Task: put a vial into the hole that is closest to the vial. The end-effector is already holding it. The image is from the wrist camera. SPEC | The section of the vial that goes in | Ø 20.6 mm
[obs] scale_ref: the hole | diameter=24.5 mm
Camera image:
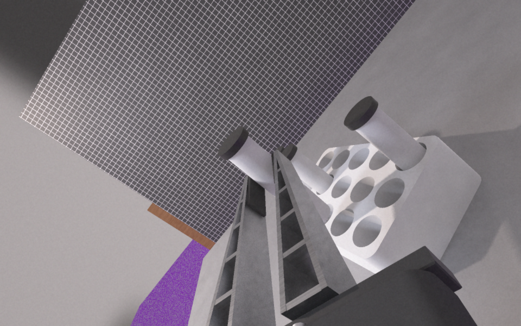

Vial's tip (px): (320, 216)
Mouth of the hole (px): (341, 222)
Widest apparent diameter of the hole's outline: 32 px
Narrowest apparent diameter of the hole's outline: 17 px
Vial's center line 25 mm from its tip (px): (298, 198)
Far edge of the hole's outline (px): (335, 217)
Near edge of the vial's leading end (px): (326, 220)
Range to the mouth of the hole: 23.6 cm
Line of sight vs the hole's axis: 59 degrees
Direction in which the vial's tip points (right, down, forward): [0.71, 0.60, 0.37]
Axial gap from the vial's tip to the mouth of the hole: 15.6 mm
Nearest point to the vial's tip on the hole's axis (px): (327, 211)
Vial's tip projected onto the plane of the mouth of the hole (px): (334, 226)
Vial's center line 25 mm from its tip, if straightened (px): (295, 197)
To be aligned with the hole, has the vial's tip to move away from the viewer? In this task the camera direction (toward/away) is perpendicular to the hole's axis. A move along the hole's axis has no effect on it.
No
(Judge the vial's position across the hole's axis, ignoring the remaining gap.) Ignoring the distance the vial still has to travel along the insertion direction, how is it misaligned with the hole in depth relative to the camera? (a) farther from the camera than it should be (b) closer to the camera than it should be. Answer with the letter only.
a
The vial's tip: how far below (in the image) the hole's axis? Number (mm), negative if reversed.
+6.2
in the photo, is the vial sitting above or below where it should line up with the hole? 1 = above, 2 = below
2
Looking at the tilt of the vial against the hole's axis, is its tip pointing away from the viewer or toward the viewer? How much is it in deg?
10 degrees away
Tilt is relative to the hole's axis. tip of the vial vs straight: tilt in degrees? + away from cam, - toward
+10°
